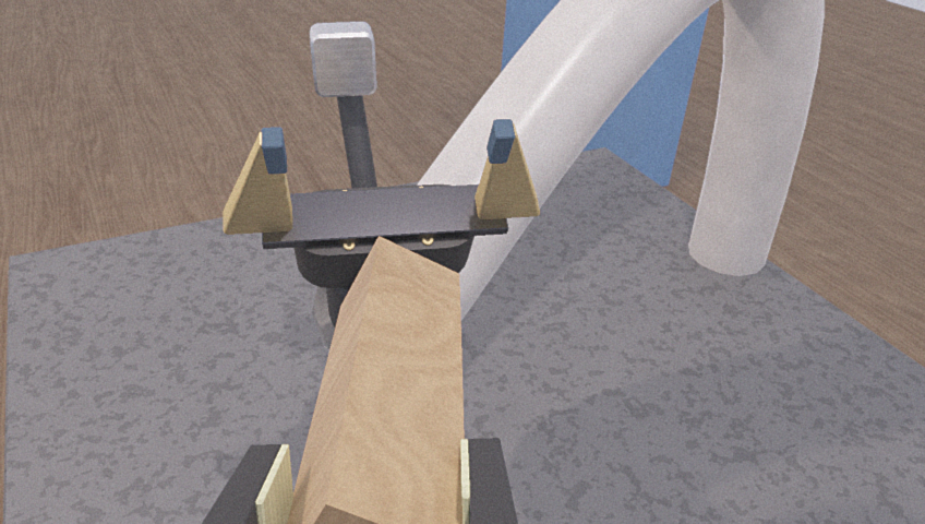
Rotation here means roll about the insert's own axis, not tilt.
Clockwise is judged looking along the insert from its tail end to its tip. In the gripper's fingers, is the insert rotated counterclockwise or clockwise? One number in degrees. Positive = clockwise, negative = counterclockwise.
30
